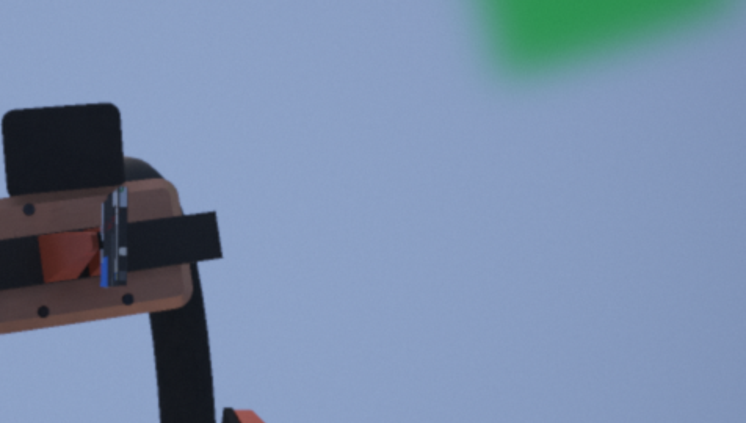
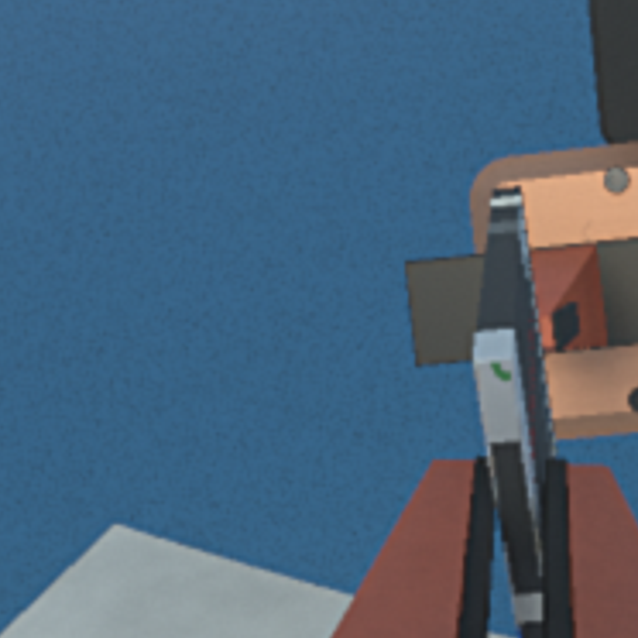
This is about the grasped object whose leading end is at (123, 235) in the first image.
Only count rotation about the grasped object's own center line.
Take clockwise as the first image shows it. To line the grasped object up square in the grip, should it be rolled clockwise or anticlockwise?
anticlockwise

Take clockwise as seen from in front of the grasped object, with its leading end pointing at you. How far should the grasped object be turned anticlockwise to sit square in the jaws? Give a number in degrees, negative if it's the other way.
9

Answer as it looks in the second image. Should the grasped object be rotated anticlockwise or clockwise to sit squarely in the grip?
clockwise

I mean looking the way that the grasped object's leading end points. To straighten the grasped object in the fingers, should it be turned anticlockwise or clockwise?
clockwise
